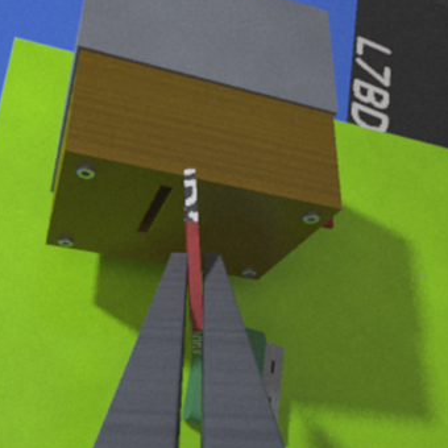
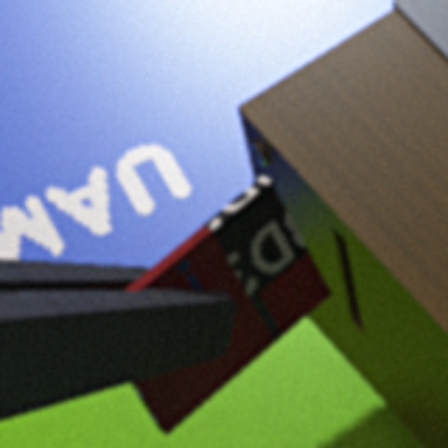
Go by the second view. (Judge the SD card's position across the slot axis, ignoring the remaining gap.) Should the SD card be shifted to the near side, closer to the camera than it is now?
No
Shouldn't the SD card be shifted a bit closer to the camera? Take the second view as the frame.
No
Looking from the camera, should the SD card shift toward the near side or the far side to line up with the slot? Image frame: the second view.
Far side
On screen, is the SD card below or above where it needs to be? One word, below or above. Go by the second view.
above
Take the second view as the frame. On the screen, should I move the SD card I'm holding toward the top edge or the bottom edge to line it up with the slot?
bottom
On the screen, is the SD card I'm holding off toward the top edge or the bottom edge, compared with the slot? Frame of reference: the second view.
top
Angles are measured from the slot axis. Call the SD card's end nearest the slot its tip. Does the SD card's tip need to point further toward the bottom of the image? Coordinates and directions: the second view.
Yes
